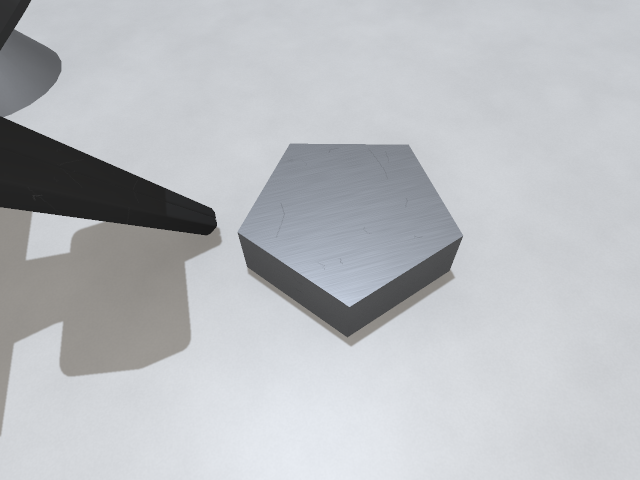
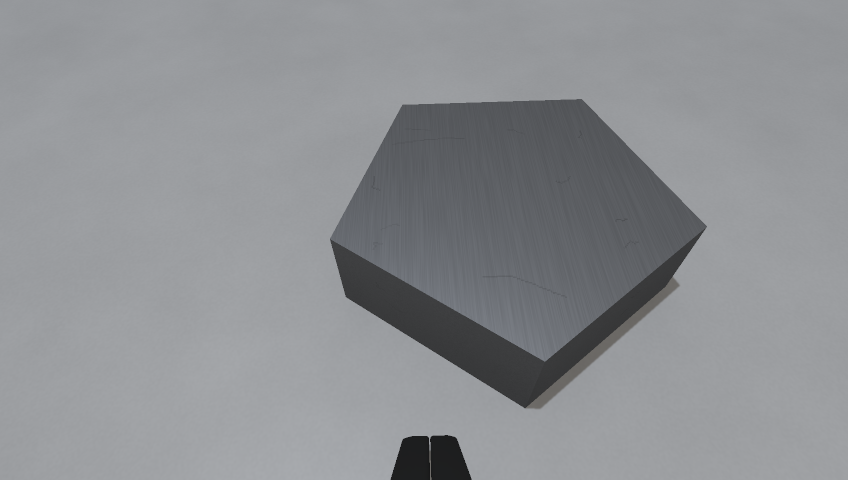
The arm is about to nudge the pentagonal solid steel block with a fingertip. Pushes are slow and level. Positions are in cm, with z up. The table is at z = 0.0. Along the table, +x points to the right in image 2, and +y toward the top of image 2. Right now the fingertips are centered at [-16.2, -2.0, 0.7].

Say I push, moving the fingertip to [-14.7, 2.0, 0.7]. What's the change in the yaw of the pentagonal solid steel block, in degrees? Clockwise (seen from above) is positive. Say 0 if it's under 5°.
0
